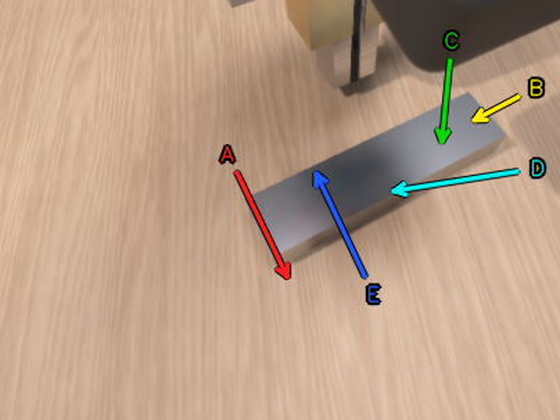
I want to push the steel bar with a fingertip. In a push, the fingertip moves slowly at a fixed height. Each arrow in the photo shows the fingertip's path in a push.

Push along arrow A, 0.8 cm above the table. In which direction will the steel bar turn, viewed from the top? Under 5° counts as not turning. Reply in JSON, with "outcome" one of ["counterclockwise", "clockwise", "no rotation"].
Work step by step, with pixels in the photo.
The push goes from (236, 172) to (287, 276).
In the photo, it goes mostly down.
The center of mass is at (379, 173).
The push's line passes left of the center of mass.
Pushing down, left of the center of mass, turns it counterclockwise.
Answer: {"outcome": "counterclockwise"}
